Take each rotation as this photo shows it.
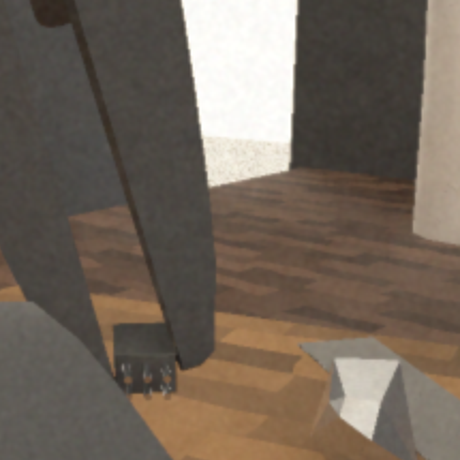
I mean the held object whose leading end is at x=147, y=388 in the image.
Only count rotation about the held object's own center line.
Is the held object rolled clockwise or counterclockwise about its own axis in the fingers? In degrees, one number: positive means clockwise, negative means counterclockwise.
13
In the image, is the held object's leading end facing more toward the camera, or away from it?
toward
